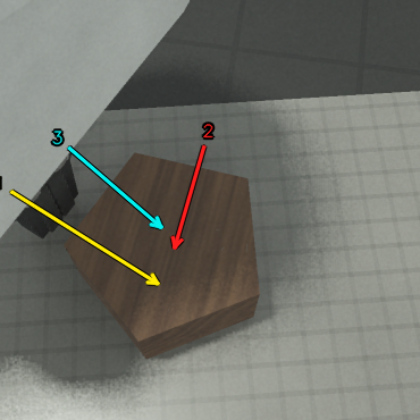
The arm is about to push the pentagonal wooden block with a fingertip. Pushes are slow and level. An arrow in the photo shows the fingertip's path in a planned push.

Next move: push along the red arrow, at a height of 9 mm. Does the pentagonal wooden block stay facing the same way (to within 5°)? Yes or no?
Yes
